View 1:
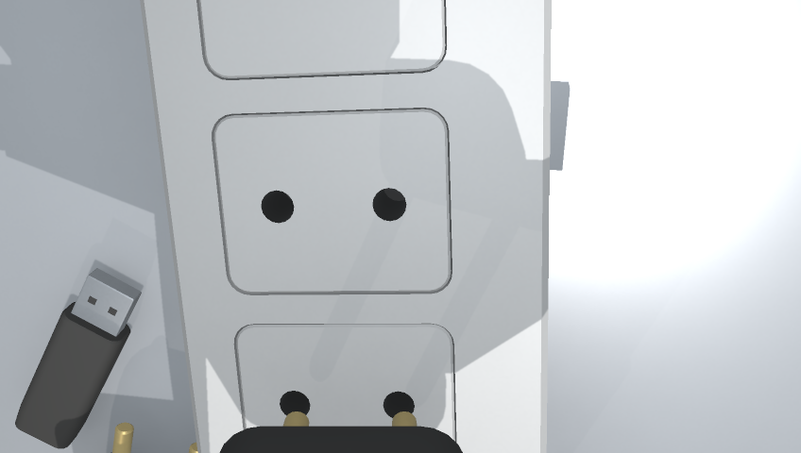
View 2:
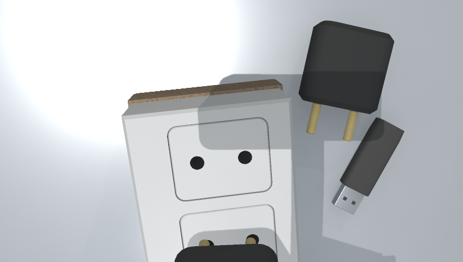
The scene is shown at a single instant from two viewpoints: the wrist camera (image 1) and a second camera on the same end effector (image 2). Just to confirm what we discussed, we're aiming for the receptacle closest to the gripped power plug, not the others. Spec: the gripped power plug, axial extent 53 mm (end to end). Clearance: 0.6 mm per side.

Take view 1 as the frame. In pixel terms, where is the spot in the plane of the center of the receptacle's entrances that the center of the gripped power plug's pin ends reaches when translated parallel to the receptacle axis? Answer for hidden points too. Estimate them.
(352, 414)
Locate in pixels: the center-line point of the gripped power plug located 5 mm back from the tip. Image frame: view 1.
(348, 436)
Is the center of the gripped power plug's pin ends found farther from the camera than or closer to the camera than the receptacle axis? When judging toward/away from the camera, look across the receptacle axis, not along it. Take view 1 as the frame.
farther
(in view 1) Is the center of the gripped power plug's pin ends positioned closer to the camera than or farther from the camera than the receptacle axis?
farther
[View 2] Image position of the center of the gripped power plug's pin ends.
(227, 242)
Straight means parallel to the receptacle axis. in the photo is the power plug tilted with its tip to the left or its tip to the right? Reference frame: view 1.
left
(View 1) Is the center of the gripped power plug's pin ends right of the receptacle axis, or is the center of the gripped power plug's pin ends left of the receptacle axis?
right
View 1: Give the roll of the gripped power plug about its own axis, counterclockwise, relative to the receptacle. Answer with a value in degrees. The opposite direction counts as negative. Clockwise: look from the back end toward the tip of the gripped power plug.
-2.3
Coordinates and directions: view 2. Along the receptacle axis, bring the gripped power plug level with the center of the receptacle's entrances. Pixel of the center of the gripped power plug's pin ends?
(227, 239)
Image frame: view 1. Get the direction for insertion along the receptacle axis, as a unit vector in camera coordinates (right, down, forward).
[0.09, -0.25, 0.97]
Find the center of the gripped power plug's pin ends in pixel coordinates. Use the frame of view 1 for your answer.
(350, 421)
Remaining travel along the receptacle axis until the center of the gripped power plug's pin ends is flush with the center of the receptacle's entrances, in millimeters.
2.3 mm
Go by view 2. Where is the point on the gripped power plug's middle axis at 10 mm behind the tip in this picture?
(226, 256)
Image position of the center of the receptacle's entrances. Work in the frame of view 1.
(346, 405)
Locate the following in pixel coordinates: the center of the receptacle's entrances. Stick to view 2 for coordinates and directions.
(229, 243)
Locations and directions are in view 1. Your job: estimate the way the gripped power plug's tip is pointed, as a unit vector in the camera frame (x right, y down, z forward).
[0.00, -0.25, 0.97]
